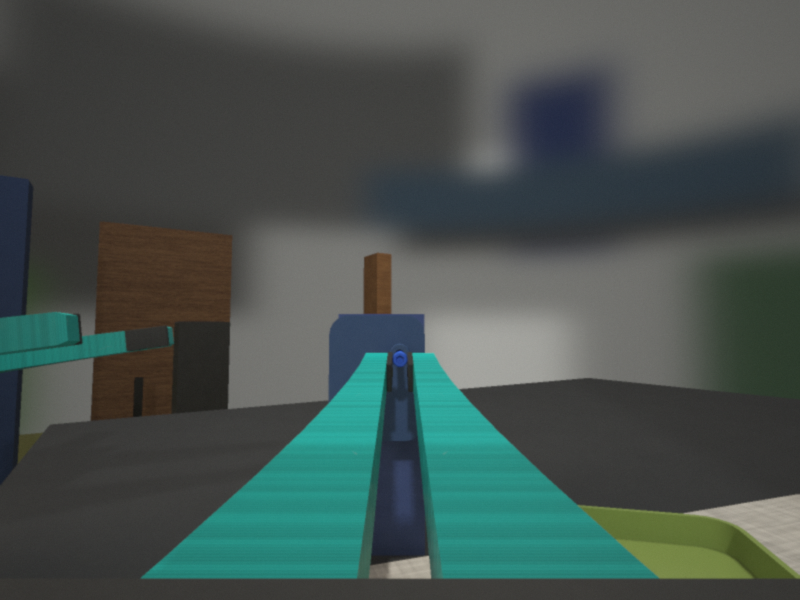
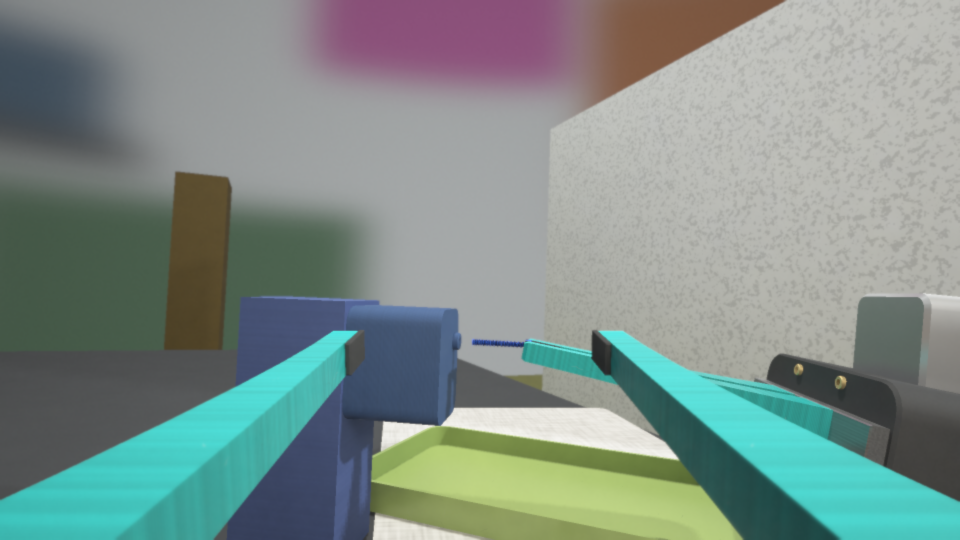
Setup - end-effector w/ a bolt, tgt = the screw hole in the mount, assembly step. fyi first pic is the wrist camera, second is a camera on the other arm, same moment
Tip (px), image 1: (400, 354)
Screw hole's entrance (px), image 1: (399, 354)
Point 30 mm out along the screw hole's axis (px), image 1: (399, 358)
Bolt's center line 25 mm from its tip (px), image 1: (400, 359)
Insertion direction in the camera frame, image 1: [0.00, 0.07, 1.00]
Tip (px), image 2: (472, 342)
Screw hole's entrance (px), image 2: (460, 341)
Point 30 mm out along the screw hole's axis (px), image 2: (525, 344)
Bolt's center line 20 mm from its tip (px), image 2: (516, 344)
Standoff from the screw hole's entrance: 5.8 mm
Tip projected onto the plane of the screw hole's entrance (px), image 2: (460, 341)
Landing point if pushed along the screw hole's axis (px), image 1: (400, 354)

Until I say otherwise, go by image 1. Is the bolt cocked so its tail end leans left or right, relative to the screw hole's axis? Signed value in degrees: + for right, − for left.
0

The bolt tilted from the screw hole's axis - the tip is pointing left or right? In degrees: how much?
0°

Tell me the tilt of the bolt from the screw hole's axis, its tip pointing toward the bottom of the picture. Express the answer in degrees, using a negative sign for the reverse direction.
0

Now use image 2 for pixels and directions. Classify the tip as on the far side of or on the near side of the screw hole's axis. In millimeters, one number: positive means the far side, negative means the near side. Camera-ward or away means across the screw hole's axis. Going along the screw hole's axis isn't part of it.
0.2
